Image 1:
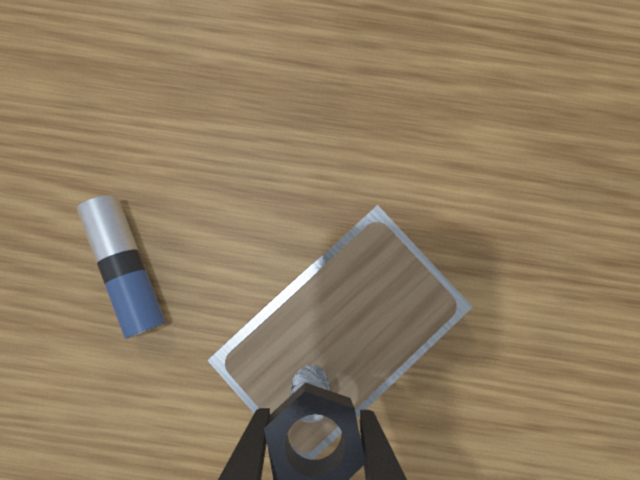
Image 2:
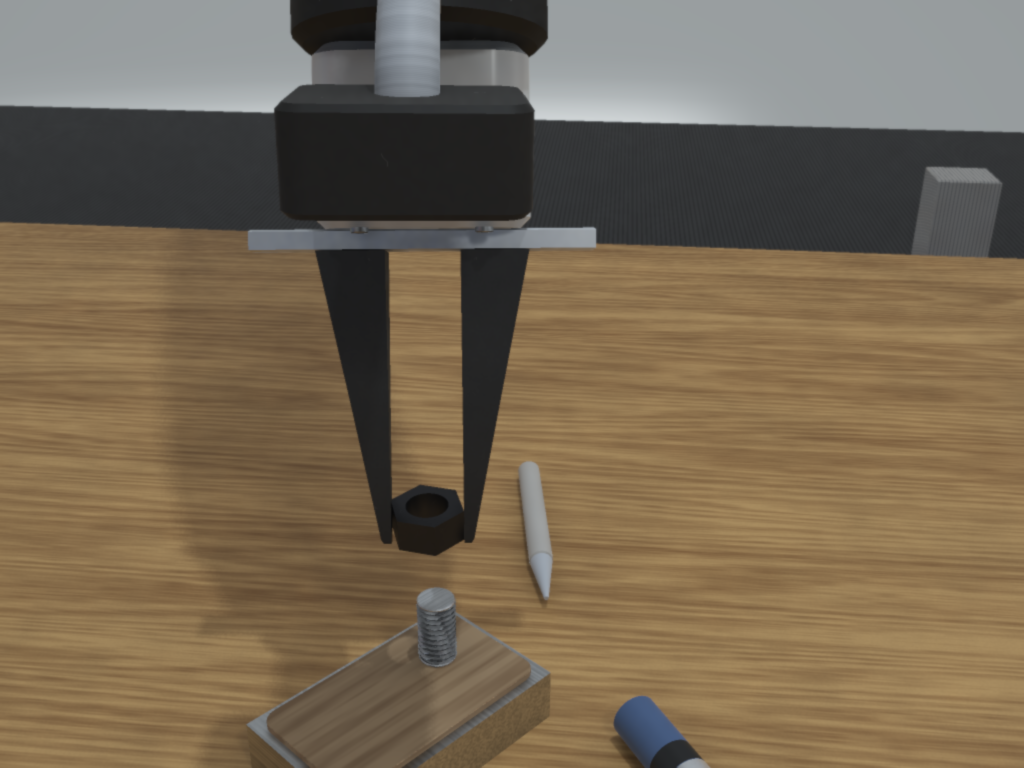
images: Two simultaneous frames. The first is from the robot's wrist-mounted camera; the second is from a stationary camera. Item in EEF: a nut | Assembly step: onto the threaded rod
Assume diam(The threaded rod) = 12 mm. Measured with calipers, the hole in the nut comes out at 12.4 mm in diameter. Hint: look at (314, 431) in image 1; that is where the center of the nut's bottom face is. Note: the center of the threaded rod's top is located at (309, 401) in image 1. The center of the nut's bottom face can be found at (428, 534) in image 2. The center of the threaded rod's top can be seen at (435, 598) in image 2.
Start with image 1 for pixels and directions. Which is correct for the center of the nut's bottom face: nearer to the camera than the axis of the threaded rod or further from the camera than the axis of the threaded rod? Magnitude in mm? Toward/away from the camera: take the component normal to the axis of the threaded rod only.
0 mm
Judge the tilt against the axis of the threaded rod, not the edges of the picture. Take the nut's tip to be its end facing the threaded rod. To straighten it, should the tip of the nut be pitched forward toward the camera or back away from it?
The tip should be pitched forward toward the camera.
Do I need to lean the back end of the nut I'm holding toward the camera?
No.
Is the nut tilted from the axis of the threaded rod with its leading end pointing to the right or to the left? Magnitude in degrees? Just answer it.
Left, 1°
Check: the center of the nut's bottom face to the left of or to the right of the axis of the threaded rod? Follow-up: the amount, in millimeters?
Right, 2 mm
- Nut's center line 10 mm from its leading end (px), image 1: (314, 445)
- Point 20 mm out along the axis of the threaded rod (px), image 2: (434, 542)
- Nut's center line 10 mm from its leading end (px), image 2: (427, 505)
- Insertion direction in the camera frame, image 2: [0.00, 0.90, 0.44]
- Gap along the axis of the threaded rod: 23 mm
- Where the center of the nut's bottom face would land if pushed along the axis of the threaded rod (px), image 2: (430, 597)
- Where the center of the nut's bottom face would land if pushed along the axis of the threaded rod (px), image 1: (315, 403)
